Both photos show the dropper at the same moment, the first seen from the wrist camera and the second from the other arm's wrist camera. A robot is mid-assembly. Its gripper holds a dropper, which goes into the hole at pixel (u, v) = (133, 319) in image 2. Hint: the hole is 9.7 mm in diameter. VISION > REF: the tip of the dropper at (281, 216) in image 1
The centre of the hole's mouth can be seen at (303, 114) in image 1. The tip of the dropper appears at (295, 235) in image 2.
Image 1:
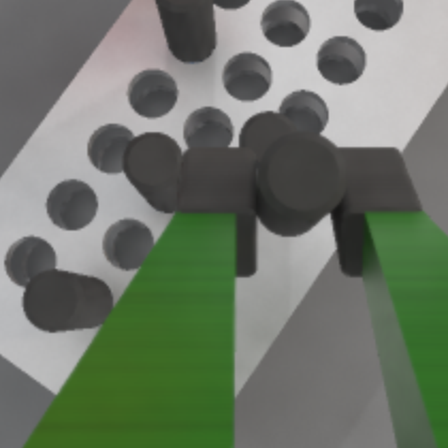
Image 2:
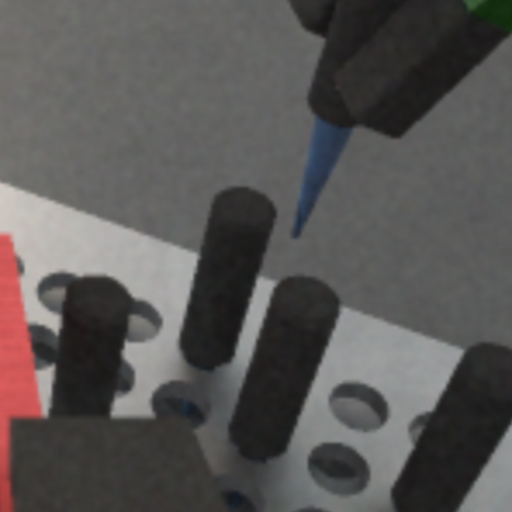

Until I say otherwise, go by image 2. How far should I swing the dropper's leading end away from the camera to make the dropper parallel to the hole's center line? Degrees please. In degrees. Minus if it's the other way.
1
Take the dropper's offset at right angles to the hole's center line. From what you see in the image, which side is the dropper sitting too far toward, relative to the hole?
The right
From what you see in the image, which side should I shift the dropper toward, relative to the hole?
The left
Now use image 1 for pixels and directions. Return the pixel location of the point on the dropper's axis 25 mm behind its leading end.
(288, 204)
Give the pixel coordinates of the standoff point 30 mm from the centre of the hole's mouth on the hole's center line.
(313, 80)
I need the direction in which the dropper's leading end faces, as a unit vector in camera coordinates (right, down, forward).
[-0.01, 0.14, 0.99]
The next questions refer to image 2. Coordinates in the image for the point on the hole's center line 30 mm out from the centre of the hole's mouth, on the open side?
(157, 201)
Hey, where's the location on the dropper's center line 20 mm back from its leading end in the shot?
(327, 144)
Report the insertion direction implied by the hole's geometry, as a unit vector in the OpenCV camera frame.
[-0.01, 0.68, 0.73]
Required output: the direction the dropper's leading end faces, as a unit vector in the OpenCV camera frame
[-0.03, 0.68, 0.73]
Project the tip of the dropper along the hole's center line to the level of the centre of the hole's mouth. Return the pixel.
(264, 330)
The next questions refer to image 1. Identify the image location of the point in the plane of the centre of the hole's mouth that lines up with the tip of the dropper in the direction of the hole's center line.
(276, 228)
